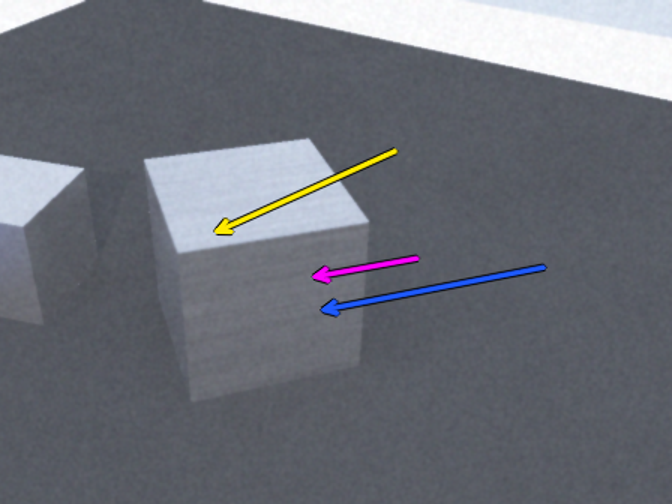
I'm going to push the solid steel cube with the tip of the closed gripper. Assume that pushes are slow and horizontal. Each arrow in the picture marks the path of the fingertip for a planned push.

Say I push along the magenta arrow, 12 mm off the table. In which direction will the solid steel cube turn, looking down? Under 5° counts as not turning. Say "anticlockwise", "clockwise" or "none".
none
